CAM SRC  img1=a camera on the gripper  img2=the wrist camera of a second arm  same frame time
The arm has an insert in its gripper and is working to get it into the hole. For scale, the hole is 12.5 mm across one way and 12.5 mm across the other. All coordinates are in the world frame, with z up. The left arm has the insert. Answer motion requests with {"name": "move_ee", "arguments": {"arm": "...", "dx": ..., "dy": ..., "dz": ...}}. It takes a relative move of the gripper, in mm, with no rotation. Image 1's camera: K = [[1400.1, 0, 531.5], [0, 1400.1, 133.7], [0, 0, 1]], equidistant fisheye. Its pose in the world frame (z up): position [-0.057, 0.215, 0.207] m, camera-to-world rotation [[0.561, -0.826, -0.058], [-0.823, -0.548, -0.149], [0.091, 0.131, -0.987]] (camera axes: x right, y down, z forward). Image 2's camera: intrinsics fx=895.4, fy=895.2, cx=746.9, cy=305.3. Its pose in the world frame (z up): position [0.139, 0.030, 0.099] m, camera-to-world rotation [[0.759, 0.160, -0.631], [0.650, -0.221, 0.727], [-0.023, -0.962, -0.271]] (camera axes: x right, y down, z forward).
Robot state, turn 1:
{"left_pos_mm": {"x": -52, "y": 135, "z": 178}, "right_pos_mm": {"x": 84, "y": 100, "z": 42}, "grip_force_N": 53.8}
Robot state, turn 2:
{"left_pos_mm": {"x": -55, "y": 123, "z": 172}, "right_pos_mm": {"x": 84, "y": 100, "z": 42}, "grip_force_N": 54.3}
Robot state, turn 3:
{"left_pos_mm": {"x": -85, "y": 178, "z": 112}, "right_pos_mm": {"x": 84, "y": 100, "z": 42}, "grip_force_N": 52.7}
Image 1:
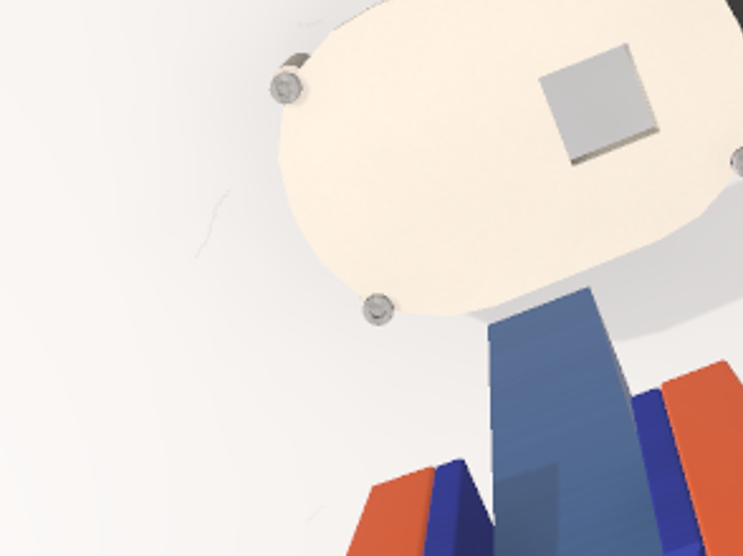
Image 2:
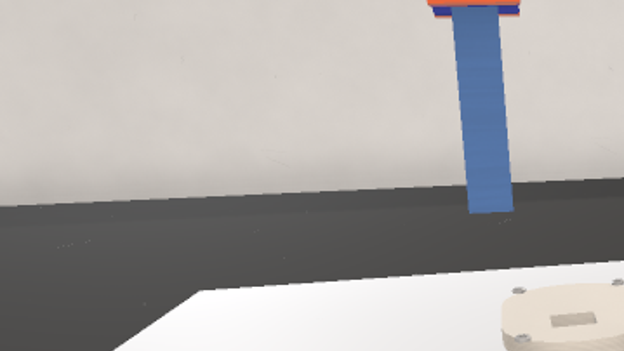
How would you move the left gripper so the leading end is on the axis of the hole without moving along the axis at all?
{"name": "move_ee", "arguments": {"arm": "left", "dx": 25, "dy": 7, "dz": 0}}
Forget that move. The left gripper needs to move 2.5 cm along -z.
{"name": "move_ee", "arguments": {"arm": "left", "dx": 0, "dy": 0, "dz": -25}}
